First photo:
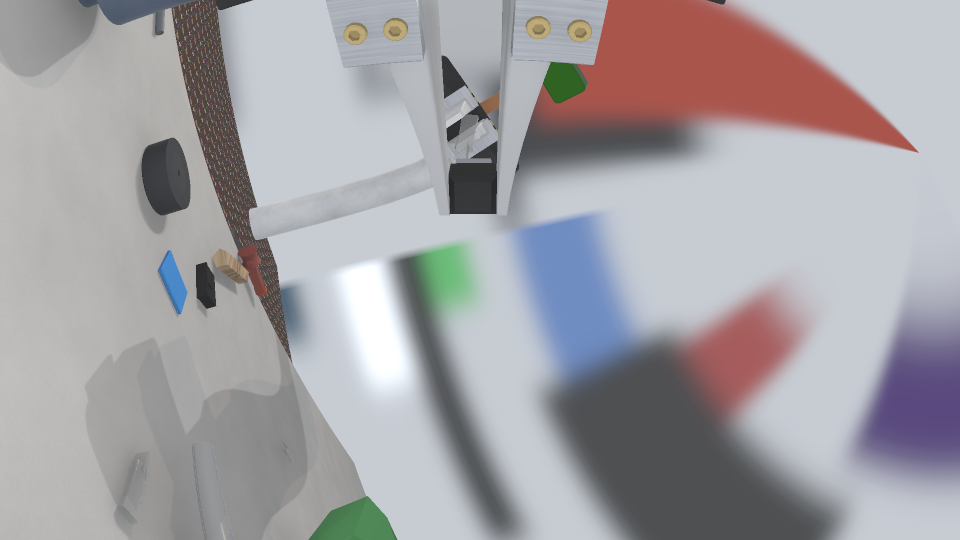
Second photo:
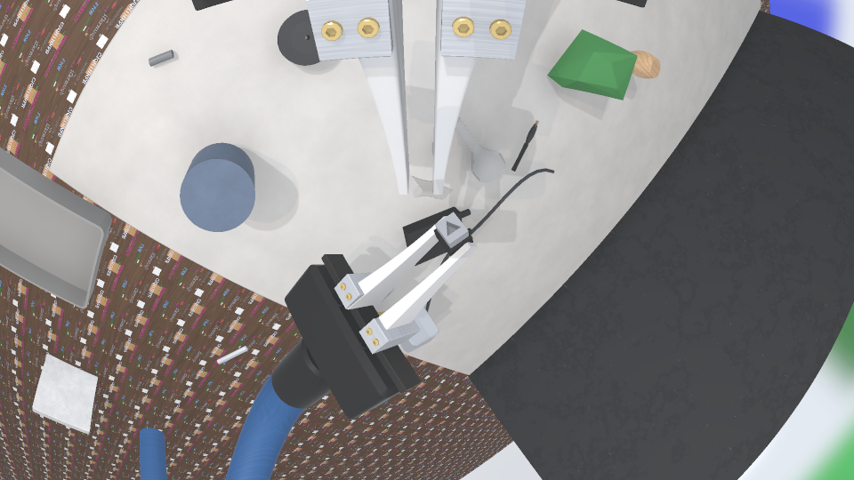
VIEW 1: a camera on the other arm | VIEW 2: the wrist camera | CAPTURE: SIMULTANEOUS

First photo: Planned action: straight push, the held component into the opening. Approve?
Not yet. Tilt the held component's rear end 3° left and 28° to the far side, pivoting on its tip. Shift the held component 5.6 mm right and 4.8 mm to the near side. Then slide it straight in.
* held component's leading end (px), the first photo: [462, 159]
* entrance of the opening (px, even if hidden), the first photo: [473, 172]
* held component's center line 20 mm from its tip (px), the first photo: [467, 131]
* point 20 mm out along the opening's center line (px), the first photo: [474, 156]
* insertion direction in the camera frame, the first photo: [0.00, 0.58, -0.81]
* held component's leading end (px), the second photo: [446, 191]
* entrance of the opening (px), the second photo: [451, 227]
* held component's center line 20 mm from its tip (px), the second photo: [426, 188]
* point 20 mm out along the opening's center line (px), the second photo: [447, 213]
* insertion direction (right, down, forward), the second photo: [0.15, 0.32, 0.93]
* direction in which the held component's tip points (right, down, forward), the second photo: [0.46, -0.06, 0.89]
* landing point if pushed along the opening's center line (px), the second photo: [451, 215]
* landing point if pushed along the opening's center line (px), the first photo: [459, 182]
